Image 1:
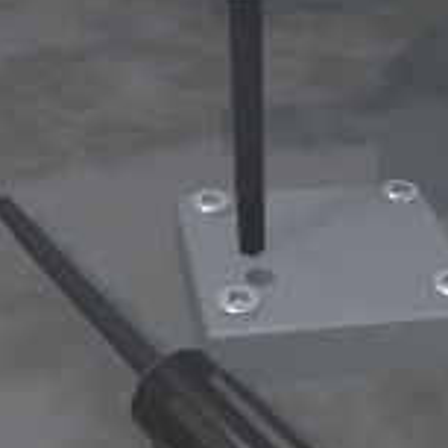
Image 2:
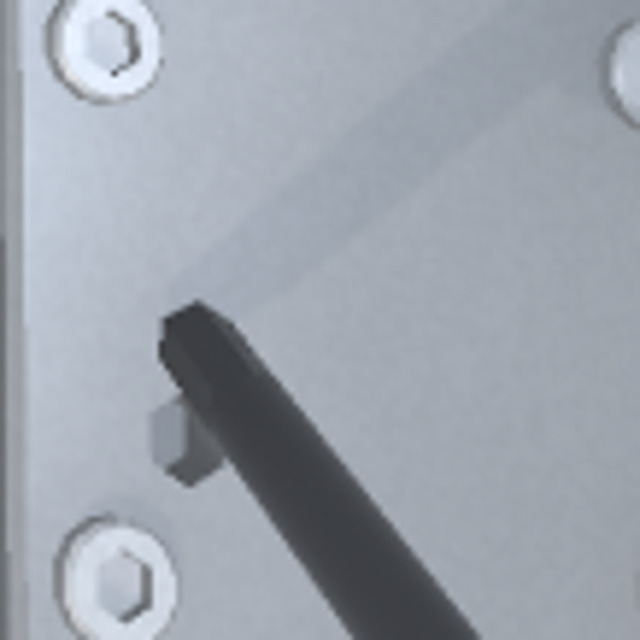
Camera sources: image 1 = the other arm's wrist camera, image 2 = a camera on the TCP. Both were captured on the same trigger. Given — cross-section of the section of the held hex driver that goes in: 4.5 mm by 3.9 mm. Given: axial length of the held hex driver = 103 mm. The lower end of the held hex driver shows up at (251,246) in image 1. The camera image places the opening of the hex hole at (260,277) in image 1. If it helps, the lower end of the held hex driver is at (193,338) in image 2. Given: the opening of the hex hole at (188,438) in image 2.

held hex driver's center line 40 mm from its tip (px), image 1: (246,66)
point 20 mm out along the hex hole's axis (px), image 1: (267,166)
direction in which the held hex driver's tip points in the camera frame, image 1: [0.00, 0.58, 0.82]
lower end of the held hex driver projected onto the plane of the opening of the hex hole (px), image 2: (176,336)
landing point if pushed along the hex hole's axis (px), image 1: (250,258)
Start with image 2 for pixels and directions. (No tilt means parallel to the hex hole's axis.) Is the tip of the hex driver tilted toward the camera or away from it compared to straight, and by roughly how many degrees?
Away from the camera, 4.9°
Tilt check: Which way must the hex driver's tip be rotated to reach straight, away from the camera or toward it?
The tip must be rotated 4.9° toward the camera.
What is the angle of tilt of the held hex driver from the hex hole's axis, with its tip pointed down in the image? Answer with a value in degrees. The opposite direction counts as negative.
-19.6
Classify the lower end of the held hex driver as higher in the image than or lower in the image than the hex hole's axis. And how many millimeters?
higher, 5.2 mm
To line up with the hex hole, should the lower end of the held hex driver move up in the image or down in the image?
down
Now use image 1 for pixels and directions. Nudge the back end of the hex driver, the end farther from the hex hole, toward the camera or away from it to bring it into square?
Away from it
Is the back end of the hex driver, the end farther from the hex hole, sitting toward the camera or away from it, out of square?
Toward the camera
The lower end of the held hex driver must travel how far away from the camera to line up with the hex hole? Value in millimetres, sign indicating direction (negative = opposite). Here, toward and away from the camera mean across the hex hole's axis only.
-5.0
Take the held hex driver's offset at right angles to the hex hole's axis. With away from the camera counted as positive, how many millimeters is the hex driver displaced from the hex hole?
5.0 mm
